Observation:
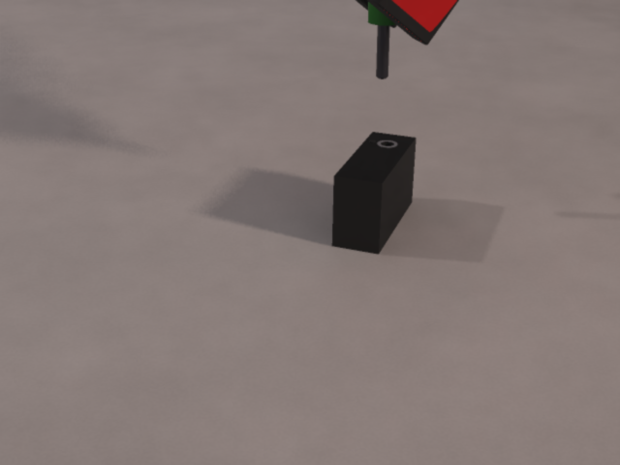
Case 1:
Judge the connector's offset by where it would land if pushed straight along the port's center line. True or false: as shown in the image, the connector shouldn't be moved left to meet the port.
True

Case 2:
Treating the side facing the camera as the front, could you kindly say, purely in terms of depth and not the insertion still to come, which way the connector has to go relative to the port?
Toward the front

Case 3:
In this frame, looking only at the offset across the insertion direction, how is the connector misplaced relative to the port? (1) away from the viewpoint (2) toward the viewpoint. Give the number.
1

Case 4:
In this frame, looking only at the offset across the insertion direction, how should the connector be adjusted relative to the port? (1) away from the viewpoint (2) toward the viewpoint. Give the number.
2
